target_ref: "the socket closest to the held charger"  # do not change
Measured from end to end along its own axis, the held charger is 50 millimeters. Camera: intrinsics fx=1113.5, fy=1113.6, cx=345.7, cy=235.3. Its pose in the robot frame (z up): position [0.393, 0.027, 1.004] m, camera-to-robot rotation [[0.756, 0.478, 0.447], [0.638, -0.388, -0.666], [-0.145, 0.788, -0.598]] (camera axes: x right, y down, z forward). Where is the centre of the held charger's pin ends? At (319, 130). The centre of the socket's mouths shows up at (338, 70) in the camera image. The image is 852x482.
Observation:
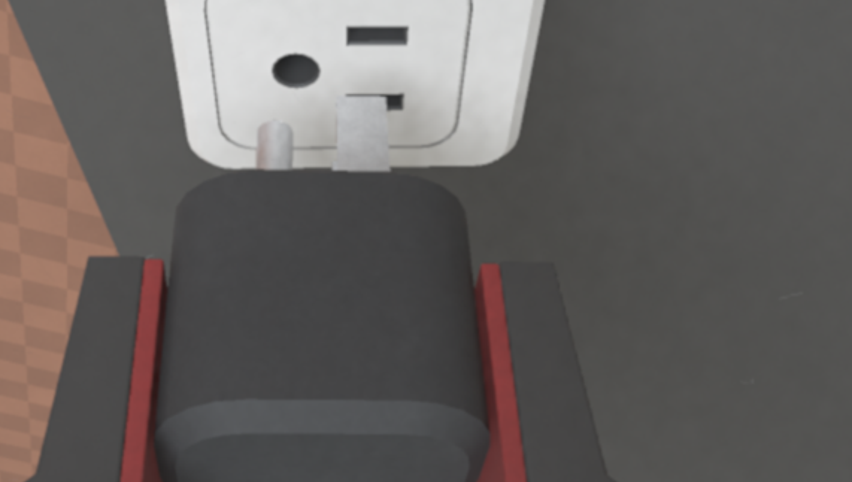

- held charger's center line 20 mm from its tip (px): (320, 252)
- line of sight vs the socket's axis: 44 deg
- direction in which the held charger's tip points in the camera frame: [-0.02, -0.80, 0.60]
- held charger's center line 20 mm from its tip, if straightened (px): (320, 252)
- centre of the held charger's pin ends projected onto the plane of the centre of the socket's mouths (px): (318, 76)
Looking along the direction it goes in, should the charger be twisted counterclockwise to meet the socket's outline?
Yes.
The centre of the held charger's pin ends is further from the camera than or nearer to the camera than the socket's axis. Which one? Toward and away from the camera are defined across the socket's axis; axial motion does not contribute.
further
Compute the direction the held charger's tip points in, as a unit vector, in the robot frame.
[-0.13, -0.11, -0.99]
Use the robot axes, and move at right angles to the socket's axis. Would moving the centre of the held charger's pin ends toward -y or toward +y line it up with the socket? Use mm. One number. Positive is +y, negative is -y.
2.6
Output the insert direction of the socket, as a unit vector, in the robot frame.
[-0.13, -0.11, -0.99]
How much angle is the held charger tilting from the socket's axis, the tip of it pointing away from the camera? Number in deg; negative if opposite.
0
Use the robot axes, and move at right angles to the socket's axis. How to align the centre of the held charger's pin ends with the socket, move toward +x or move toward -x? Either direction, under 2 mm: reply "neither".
neither
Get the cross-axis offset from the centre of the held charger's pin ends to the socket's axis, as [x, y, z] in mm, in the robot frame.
[1.4, 2.6, -0.5]
